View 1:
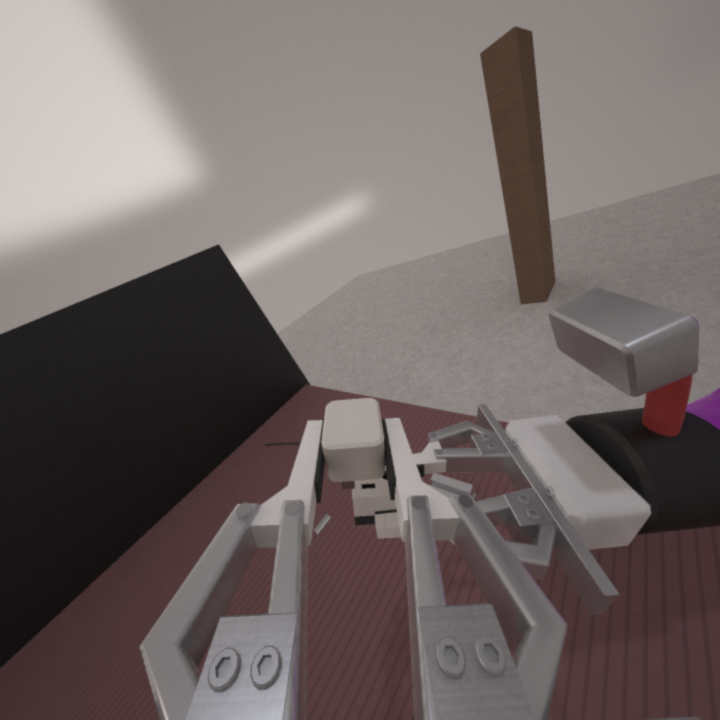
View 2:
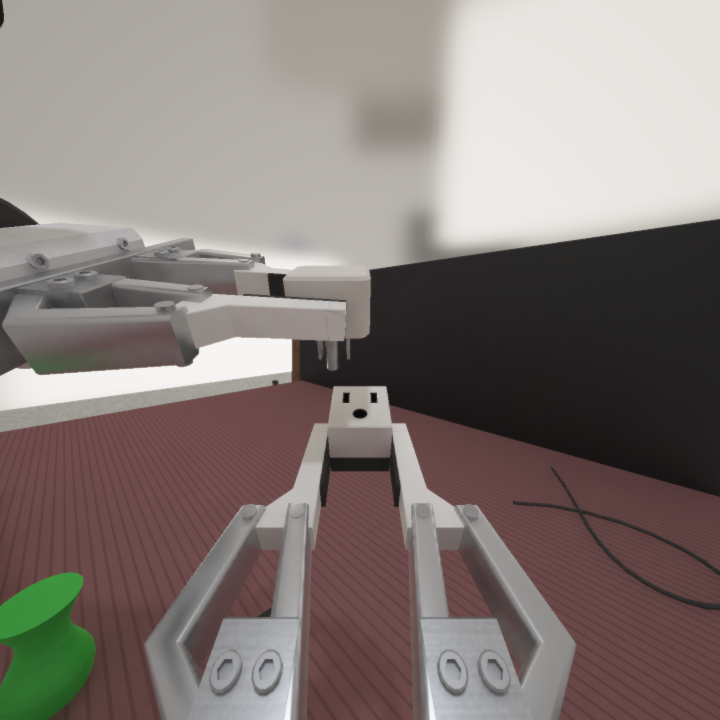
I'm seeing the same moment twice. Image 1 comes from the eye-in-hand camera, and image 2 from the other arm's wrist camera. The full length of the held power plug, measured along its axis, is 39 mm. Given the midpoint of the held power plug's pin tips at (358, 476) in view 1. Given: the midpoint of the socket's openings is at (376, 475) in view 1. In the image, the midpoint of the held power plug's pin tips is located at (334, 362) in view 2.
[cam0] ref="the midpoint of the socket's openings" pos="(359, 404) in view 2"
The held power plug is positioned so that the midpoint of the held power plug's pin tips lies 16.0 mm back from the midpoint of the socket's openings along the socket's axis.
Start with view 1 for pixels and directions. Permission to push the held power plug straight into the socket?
Not yet. Move the held power plug 9.7 mm right and 11.7 mm away from the camera. Then guide it straight in.
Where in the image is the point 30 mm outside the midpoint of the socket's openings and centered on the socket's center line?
(375, 438)
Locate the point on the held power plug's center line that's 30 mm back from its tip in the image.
(353, 433)
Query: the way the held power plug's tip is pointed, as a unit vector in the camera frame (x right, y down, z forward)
[0.07, 0.87, 0.50]
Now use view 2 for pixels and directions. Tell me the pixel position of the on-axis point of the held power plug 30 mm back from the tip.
(330, 294)
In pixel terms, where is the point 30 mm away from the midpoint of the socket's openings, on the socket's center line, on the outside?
(359, 343)
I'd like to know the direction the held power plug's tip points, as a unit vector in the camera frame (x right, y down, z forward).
[0.00, 0.88, 0.47]
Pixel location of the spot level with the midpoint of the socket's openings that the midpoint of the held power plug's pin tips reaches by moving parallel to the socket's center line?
(335, 391)
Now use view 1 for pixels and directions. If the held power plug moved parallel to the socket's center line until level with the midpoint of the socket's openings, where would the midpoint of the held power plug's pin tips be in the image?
(360, 495)
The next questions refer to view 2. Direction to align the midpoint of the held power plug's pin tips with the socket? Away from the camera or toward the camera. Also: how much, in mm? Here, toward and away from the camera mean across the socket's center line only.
Toward, 10.6 mm
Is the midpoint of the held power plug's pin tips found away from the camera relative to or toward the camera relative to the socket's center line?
Away
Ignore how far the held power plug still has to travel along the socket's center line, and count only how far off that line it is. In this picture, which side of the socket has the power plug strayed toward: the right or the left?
It has strayed toward the left.
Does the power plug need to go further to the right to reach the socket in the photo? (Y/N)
Y
